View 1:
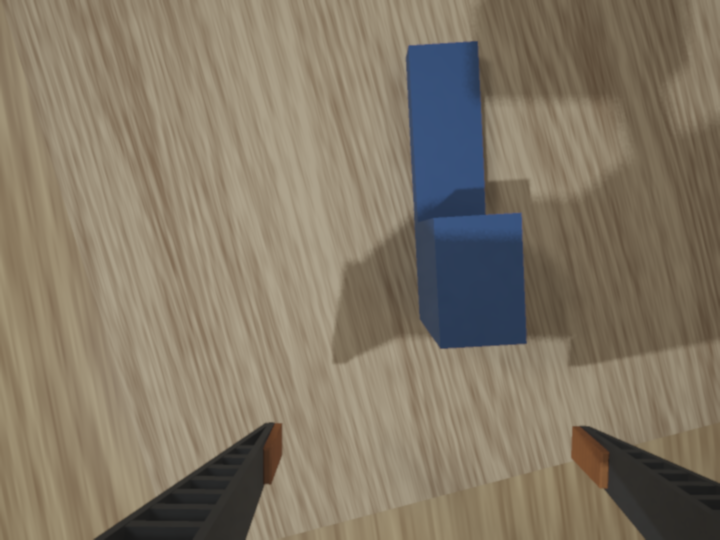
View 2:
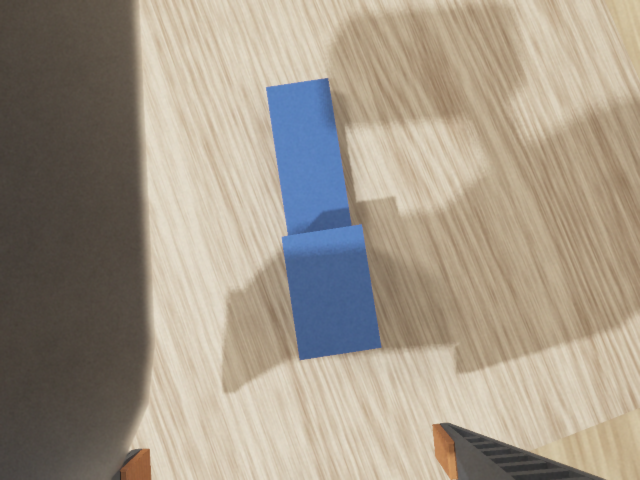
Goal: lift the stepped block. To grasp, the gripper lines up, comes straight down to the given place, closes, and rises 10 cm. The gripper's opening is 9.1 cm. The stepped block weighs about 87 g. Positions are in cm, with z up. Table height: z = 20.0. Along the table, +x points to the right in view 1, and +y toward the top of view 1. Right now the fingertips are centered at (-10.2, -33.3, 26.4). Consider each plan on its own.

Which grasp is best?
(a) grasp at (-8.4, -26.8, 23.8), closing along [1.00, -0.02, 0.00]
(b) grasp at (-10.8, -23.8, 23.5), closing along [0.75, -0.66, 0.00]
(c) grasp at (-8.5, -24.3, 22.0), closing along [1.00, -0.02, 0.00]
(a)

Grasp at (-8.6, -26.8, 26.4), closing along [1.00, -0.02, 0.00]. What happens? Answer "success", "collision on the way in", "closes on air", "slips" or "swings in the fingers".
closes on air

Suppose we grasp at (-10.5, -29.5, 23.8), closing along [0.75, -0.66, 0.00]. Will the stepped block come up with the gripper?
No.

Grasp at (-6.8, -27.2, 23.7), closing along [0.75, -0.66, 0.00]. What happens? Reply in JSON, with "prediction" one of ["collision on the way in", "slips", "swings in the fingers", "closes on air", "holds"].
{"prediction": "slips"}

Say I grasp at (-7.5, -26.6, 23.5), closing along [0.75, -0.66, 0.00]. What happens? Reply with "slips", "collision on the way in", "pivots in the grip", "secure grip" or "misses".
slips

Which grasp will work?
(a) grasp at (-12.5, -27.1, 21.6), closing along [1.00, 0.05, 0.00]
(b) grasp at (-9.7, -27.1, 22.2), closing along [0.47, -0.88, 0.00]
(b)

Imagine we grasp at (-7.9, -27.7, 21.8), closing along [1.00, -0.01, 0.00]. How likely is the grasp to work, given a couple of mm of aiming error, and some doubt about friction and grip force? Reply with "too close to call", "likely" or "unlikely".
likely
